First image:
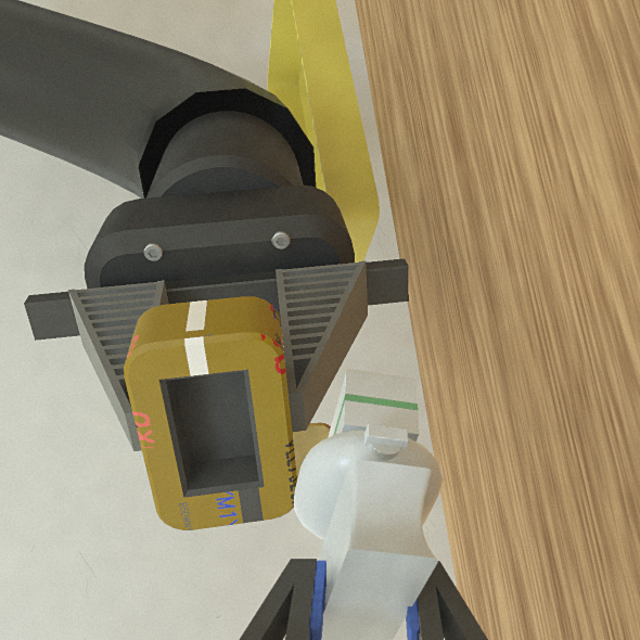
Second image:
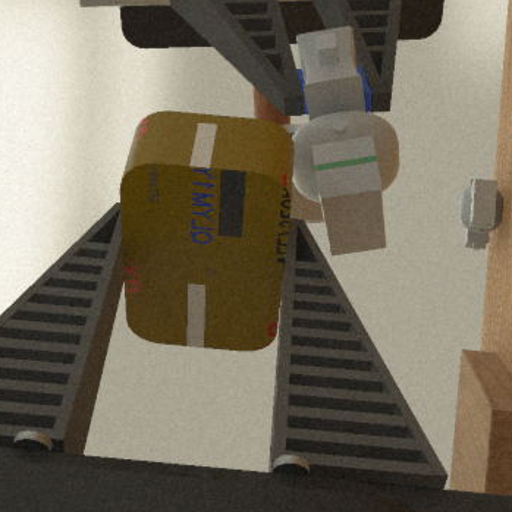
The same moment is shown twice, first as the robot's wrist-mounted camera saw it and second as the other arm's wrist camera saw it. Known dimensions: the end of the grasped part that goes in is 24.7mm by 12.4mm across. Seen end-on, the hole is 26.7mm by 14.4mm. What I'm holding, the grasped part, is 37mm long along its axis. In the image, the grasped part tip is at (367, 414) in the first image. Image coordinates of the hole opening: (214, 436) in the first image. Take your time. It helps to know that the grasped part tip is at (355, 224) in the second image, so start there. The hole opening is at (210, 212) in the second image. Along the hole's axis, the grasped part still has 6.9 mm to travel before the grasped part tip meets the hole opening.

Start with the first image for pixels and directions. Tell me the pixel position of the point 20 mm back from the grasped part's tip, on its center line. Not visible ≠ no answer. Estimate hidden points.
(366, 510)
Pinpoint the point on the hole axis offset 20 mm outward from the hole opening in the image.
(210, 508)
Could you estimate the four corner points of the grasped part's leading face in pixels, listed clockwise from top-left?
(347, 368), (413, 378), (383, 454), (325, 446)
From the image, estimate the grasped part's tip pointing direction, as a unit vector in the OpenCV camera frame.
[0.02, -0.69, 0.73]
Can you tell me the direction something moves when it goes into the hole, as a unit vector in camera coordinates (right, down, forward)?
[-0.15, -0.46, 0.88]
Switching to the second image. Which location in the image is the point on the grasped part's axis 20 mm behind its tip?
(342, 146)
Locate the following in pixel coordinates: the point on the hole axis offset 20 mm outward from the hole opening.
(221, 150)
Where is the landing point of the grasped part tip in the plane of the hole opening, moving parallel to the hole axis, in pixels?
(355, 247)
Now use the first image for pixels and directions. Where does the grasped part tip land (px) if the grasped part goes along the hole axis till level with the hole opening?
(361, 393)
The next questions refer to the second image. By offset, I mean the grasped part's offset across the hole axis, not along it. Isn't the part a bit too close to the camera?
No
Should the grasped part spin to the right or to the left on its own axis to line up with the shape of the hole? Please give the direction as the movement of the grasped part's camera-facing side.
Right
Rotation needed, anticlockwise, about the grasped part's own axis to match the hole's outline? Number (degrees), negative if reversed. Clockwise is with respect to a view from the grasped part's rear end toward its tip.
+13
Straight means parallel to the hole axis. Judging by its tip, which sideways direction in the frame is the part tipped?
Right
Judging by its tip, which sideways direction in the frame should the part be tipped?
Left
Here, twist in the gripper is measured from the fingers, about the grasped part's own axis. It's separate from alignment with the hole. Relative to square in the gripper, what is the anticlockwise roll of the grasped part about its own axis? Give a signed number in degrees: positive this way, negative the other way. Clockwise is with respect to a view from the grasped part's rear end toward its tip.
-11
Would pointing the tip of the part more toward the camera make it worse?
No
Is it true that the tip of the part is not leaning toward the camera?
Yes
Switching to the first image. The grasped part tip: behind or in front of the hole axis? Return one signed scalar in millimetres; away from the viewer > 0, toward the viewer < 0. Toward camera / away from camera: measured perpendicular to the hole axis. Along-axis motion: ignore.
-6.1
